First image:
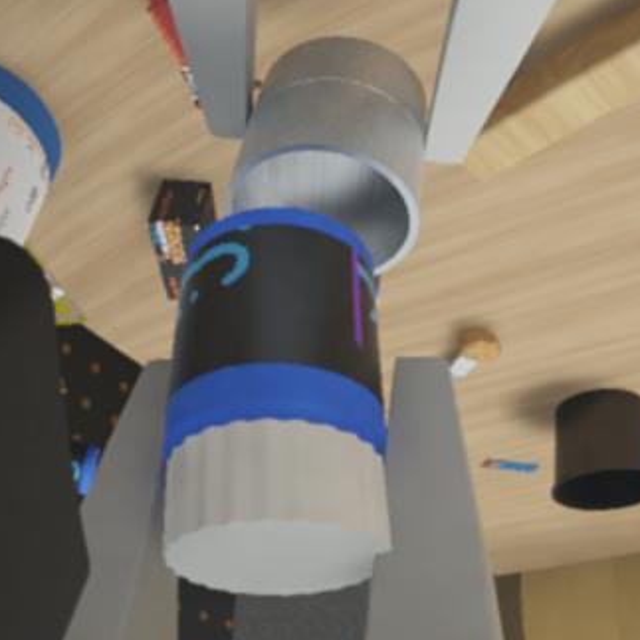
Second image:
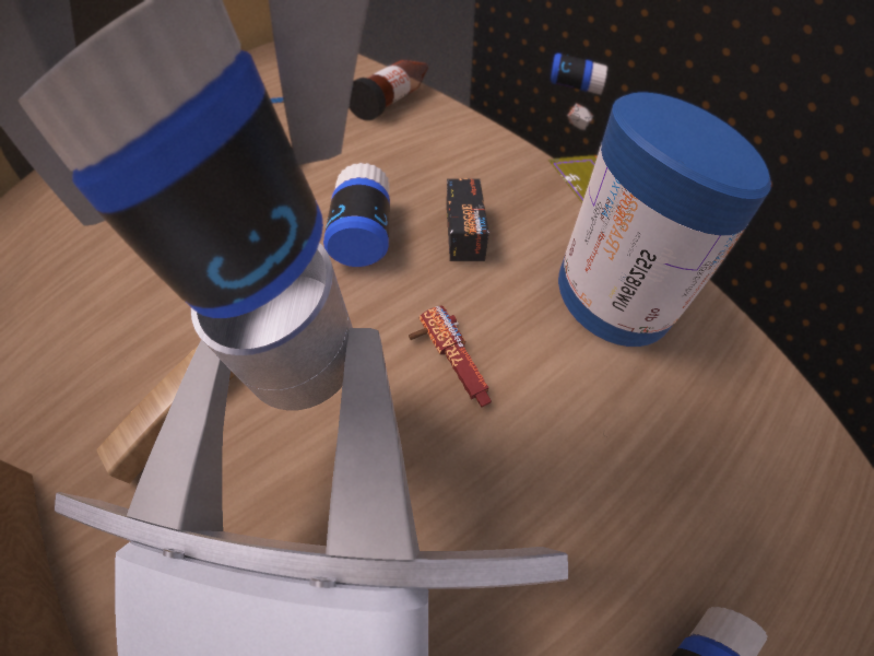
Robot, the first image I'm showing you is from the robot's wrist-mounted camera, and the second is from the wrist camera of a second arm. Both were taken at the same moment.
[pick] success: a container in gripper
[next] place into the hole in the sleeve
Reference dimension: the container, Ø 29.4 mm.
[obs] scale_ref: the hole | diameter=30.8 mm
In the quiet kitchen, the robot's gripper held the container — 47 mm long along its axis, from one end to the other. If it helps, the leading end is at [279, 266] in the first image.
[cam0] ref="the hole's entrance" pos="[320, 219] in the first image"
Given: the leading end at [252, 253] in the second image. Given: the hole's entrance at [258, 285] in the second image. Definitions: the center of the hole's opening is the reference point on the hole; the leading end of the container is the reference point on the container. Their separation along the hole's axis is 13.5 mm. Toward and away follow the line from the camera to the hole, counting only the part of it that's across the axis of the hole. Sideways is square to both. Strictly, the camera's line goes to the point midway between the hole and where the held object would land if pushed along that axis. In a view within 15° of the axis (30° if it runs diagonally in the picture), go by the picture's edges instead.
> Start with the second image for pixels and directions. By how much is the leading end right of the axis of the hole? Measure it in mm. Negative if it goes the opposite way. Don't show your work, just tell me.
+2.0
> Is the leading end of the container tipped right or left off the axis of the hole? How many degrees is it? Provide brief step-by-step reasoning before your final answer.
Leading end at [252, 253]
30 mm back along its center line: [164, 122]
If it were straight, that would be at [187, 112]
The difference has a component of 25.6 px left
At about 7.26 px/mm, that's 25.6 / 7.26 = 3.5 mm
Its tail end leans asin(3.5 / 30) = 7° that way, so its leading end points right
Answer: right, 7°
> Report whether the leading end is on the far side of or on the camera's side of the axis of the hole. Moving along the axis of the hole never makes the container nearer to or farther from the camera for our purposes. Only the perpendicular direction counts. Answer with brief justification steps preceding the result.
The second image: leading end at [252, 253], hole at [258, 285]
The first image: leading end at [279, 266], hole at [320, 219]
Let g be the gap along the axis, d the offset away from the second image's camera, and s the offset to the right in the second image
s ≈ 2.0 mm
In the second image it looks 5.6 mm out along the axis: 0.7 g + 0.72 d - 0.01 s = 5.6
In the first image it looks -5.0 mm across the axis (right is positive): 0.67 d - 0.74 s = -5.0
Solving: g = 13.4 mm, d = -5.3 mm
Answer: camera's side
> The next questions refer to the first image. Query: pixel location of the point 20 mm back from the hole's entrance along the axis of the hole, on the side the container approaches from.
[304, 315]
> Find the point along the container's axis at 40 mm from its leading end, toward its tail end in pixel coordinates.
[276, 512]
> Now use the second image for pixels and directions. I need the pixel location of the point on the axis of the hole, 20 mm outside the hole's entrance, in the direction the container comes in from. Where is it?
[222, 219]
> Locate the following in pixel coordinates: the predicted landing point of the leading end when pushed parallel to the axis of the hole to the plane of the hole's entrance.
[275, 296]
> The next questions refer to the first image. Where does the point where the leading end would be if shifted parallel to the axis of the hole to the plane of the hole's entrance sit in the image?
[292, 204]
